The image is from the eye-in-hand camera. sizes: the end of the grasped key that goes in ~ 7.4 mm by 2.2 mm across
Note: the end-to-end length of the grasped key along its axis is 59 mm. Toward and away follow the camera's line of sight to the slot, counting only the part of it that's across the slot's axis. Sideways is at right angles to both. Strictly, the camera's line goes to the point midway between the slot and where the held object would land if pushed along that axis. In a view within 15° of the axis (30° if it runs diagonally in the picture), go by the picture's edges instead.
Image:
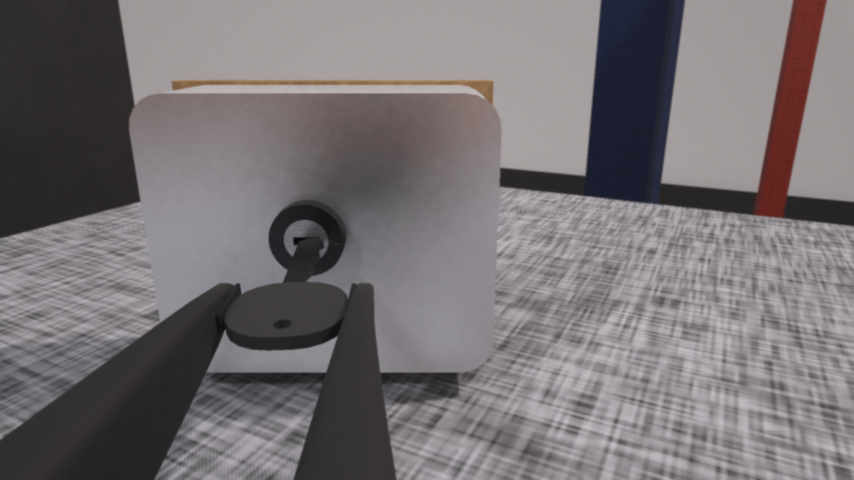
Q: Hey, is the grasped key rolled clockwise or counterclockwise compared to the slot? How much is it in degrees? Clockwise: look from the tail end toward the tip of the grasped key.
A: 0°

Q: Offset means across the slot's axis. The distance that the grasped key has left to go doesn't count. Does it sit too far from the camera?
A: No.

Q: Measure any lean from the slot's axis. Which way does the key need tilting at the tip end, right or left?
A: Right

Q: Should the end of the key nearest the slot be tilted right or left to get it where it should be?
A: right
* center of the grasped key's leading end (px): [312, 241]
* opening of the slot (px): [306, 241]
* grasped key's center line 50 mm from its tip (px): [285, 322]
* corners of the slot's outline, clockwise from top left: [292, 237], [318, 237], [319, 245], [293, 245]
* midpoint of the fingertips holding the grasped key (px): [297, 291]
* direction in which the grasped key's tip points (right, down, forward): [-0.06, -0.36, 0.93]
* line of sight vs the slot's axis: 22°
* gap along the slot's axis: 1 mm
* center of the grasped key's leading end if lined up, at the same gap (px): [305, 241]
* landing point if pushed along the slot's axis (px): [313, 240]
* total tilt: 4°
